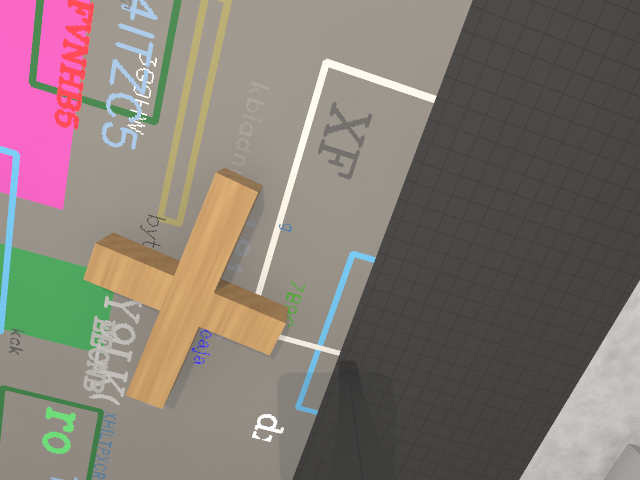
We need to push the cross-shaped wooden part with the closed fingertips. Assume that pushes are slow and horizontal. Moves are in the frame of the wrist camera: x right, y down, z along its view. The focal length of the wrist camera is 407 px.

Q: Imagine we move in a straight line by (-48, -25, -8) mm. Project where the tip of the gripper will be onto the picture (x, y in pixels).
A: (237, 312)

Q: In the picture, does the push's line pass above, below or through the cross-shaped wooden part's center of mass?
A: Through it

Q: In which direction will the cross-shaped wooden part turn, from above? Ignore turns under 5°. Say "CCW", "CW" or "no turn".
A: no turn
